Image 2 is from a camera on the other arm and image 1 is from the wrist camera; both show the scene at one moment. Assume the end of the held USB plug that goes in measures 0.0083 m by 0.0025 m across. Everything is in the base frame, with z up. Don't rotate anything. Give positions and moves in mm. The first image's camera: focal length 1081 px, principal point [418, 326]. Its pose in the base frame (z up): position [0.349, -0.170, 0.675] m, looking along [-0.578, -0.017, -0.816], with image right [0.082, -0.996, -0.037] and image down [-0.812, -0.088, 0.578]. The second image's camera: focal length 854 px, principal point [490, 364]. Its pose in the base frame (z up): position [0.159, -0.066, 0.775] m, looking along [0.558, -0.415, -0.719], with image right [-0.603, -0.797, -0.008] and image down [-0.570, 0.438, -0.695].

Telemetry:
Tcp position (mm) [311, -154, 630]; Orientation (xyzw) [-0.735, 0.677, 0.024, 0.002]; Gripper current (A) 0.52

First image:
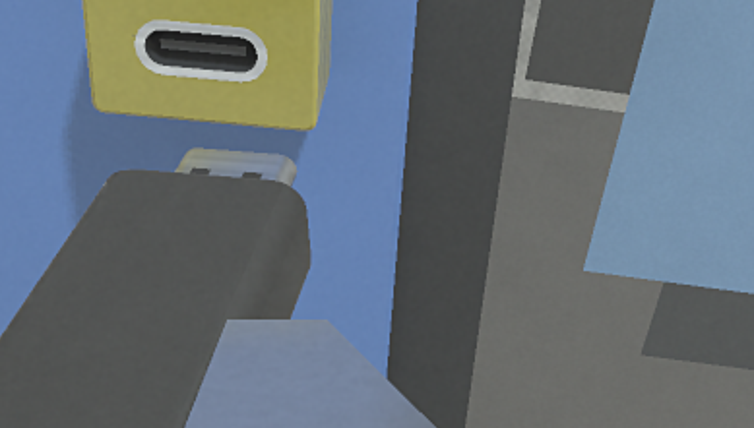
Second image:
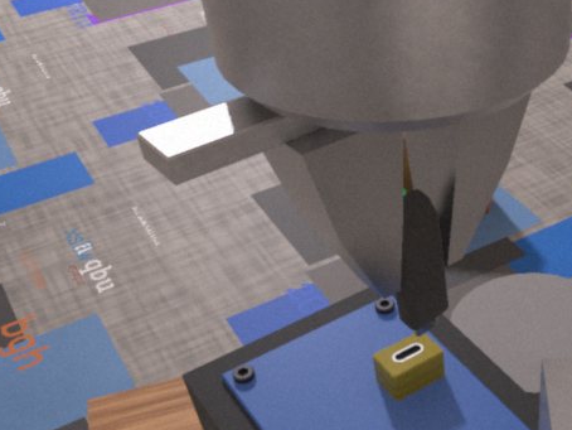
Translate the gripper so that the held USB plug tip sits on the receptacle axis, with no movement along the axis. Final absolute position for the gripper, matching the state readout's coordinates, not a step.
[315, -149, 630]
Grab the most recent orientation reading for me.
[-0.735, 0.677, 0.024, 0.002]
